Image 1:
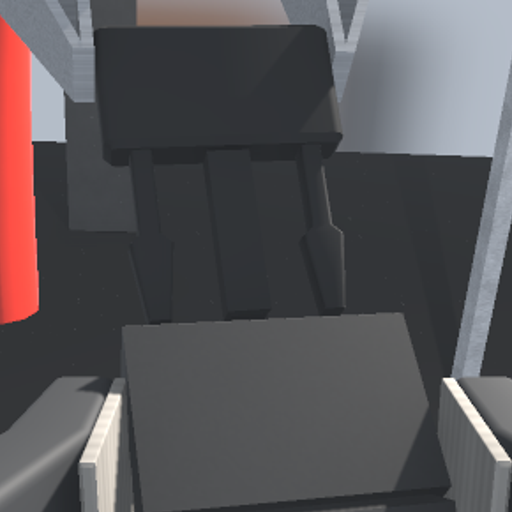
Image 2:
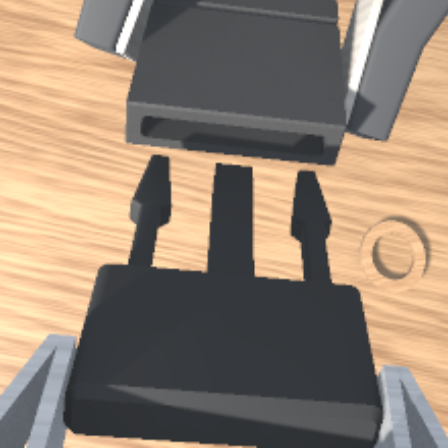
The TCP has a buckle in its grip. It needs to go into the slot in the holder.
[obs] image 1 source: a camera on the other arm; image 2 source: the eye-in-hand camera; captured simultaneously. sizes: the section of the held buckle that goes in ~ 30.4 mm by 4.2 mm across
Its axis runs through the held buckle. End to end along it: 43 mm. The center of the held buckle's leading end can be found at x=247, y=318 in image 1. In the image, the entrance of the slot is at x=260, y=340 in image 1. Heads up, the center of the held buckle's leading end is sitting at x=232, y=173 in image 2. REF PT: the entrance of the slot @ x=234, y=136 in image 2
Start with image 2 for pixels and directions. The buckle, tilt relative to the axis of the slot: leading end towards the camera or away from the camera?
away
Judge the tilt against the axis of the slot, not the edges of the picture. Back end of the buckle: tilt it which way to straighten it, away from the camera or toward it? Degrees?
Away from the camera, 17°
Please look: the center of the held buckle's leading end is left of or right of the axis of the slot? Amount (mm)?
0 mm
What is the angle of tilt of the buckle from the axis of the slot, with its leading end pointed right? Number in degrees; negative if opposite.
-2
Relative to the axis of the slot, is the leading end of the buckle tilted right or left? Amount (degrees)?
2° left
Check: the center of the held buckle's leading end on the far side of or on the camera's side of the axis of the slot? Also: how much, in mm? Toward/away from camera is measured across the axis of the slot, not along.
3 mm to the far side
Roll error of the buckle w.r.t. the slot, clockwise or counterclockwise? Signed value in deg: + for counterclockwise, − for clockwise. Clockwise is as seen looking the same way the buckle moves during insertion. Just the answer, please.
-1
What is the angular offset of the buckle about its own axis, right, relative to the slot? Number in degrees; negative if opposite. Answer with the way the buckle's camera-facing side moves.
+1
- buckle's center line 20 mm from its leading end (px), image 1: x=229, y=184
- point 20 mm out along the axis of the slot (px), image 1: x=237, y=224
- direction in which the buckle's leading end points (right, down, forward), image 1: [0.13, 0.97, -0.19]
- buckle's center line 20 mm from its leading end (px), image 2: x=230, y=263
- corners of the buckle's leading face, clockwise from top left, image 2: x=151, y=154, x=316, y=171, x=312, y=192, x=148, y=175
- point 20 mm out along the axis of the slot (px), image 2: x=224, y=244
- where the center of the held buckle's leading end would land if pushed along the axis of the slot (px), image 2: x=235, y=146
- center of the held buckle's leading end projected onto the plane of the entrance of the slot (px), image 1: x=254, y=351
